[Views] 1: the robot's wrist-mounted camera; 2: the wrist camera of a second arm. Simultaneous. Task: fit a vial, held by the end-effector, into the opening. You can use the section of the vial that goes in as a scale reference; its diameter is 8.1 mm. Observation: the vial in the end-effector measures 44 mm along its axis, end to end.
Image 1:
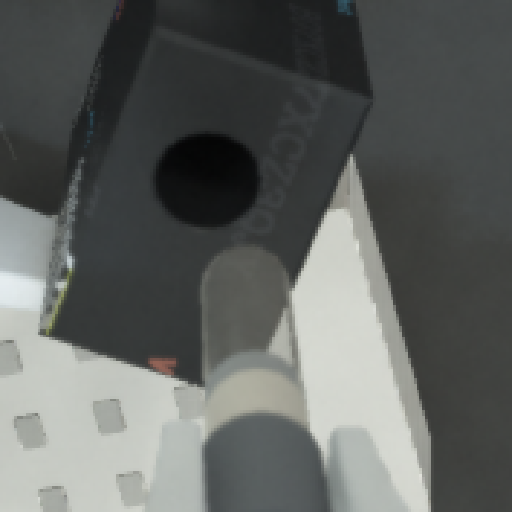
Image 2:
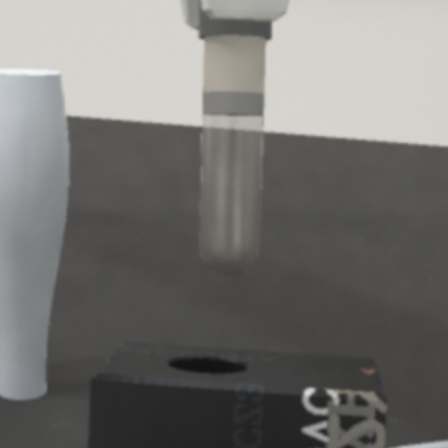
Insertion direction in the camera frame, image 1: [0.03, -0.32, 0.95]
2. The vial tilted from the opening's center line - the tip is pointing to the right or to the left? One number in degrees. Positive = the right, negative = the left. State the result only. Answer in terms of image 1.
-1
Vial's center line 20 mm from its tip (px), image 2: (232, 124)
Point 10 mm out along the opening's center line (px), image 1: (207, 230)
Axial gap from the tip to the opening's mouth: 11 mm
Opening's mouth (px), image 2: (208, 364)
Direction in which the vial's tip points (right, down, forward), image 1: [0.00, -0.31, 0.95]
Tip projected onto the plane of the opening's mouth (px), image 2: (225, 358)
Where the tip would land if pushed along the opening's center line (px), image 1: (242, 213)
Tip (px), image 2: (228, 274)
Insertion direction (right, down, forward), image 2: [-0.04, 1.00, 0.03]
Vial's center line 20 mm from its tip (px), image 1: (254, 386)
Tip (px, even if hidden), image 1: (244, 269)
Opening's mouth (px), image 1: (207, 182)
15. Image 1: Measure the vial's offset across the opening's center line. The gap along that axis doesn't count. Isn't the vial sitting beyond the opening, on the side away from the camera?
Yes
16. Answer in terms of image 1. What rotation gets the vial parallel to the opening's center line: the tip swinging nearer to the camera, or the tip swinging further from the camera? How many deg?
0 degrees
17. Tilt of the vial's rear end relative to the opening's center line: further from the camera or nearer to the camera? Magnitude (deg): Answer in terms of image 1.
0 degrees
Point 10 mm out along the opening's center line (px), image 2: (211, 287)
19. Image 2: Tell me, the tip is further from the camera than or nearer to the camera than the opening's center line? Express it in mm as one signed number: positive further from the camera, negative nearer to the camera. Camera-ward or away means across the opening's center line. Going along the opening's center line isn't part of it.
4
